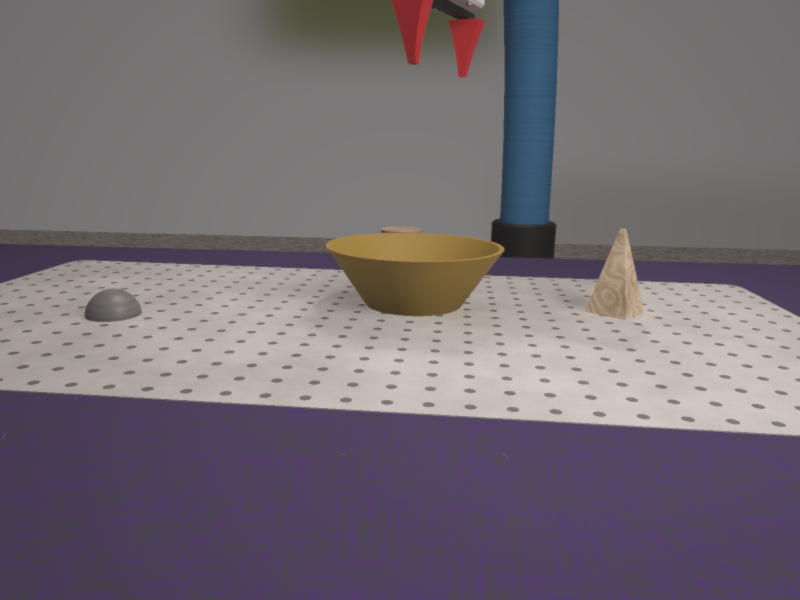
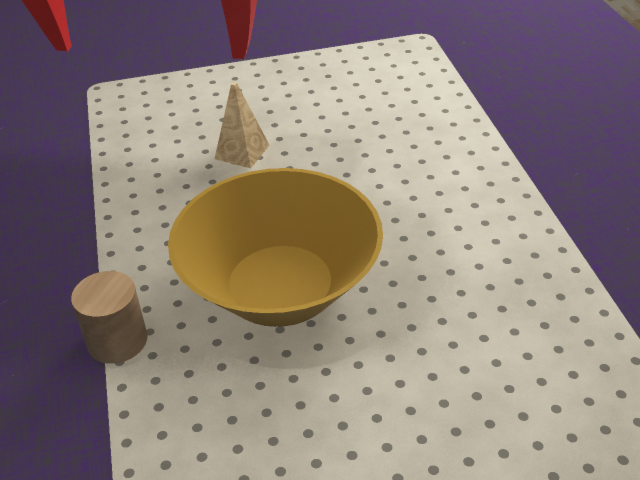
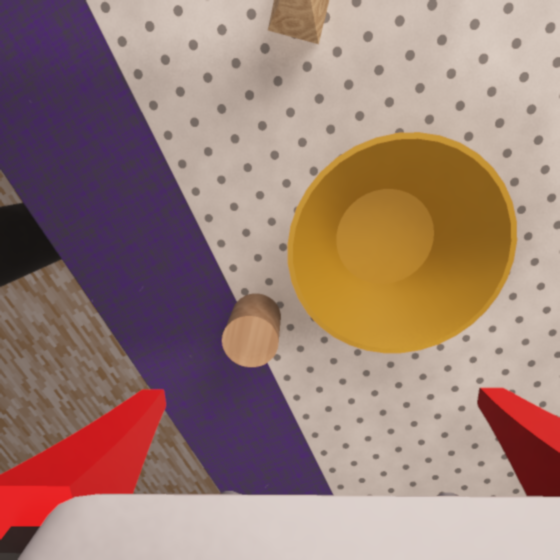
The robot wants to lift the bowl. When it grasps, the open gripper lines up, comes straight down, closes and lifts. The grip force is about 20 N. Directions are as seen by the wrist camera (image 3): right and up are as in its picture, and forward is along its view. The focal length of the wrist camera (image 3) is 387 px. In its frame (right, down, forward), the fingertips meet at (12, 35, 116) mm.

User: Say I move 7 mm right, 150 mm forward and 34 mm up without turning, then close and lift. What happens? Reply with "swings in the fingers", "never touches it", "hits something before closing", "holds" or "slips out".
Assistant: swings in the fingers

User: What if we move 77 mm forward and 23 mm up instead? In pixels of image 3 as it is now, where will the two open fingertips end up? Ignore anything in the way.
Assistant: (210, 304) and (397, 301)

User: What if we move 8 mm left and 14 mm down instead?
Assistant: (139, 444) and (450, 445)

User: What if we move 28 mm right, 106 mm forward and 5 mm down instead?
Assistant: (268, 350) and (431, 348)
